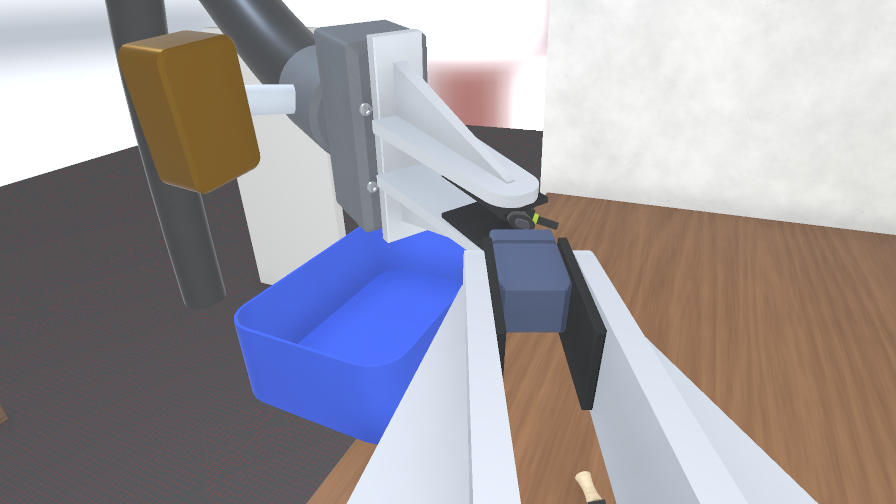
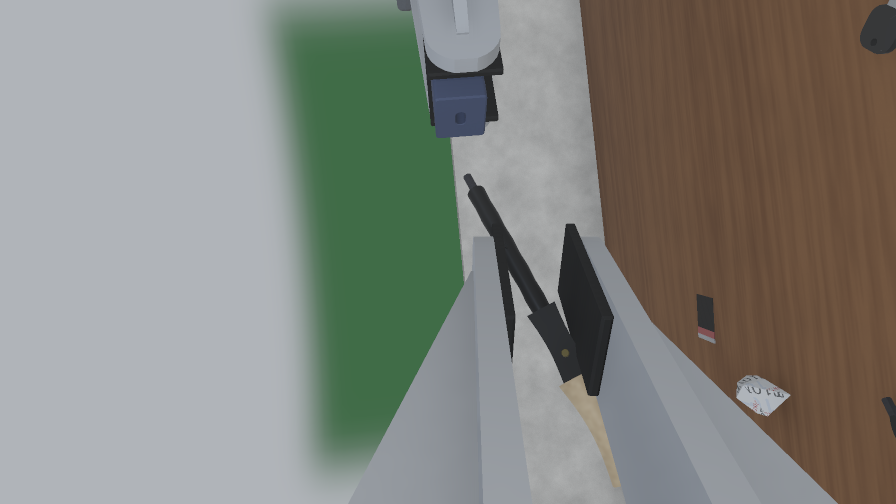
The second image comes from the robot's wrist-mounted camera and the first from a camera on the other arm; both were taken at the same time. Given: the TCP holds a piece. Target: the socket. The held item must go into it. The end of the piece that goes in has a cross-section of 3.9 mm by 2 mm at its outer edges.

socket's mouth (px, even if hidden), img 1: (519, 252)
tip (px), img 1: (522, 224)
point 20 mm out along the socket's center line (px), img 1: (510, 217)
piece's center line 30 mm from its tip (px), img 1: (517, 215)
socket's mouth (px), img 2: (460, 118)
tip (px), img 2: (467, 177)
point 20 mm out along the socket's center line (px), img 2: (468, 185)
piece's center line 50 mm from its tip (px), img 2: (573, 366)
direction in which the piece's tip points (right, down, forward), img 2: [-0.43, -0.84, 0.34]
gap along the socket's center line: 16 mm
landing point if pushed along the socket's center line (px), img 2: (461, 126)
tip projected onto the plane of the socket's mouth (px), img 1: (531, 253)
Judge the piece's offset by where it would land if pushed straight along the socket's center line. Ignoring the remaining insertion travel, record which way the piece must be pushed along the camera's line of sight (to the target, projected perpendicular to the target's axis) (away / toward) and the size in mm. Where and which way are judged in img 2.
Toward, 3 mm
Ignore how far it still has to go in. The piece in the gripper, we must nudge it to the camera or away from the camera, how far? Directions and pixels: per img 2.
To the camera, 3 mm.
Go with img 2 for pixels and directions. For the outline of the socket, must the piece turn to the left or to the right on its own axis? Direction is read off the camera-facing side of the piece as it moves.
right
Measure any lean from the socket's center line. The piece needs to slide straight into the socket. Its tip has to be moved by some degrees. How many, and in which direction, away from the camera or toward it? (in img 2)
7.0 degrees, away from the camera.
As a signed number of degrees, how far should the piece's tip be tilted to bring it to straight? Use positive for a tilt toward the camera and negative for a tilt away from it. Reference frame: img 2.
-7.0°
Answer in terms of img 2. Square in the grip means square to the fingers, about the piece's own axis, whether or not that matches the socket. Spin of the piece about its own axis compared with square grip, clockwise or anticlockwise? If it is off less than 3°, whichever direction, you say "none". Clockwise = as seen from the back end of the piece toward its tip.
anticlockwise
